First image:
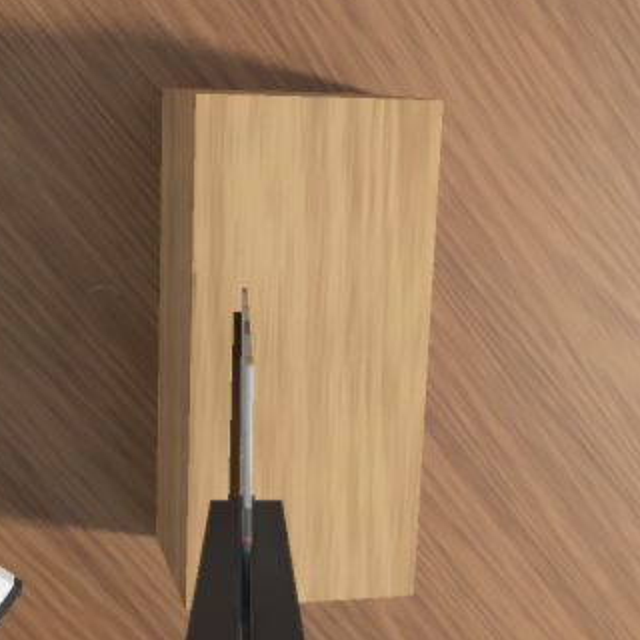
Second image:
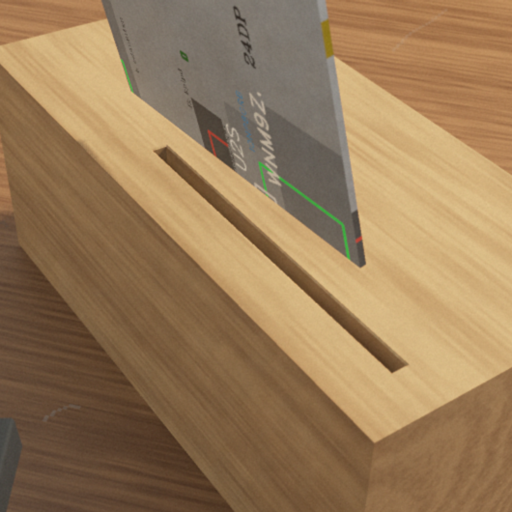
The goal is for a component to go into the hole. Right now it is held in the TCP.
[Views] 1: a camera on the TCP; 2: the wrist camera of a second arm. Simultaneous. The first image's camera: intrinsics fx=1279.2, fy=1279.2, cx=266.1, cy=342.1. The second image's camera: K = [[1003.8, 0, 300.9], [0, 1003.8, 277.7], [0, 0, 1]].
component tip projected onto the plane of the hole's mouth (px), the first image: (234, 413)
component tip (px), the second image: (233, 167)
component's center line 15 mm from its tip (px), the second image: (208, 70)

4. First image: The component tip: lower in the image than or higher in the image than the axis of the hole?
higher
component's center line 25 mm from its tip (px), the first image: (243, 456)
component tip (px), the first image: (242, 425)

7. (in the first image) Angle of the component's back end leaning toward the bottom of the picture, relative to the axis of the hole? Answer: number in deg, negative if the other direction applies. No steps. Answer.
-4
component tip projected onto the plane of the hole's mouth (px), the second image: (233, 219)
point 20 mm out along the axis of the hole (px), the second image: (268, 112)
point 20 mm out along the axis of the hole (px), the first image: (257, 477)
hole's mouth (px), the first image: (235, 446)
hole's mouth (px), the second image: (264, 243)

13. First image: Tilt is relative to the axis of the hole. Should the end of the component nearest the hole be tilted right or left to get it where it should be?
left

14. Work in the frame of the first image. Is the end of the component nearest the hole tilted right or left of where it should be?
right
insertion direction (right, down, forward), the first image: [-0.23, -0.21, 0.95]

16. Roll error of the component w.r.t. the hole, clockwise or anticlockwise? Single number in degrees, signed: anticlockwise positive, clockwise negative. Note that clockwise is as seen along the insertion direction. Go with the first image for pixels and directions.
1

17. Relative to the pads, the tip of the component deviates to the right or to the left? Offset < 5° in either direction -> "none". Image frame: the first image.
none
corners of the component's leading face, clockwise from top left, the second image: (135, 95), (140, 93), (358, 259), (352, 263)

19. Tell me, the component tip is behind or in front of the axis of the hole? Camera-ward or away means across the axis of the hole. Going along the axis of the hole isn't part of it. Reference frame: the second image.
behind

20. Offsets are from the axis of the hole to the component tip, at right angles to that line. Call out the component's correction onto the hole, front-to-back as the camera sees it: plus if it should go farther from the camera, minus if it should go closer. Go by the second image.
-5.4 mm
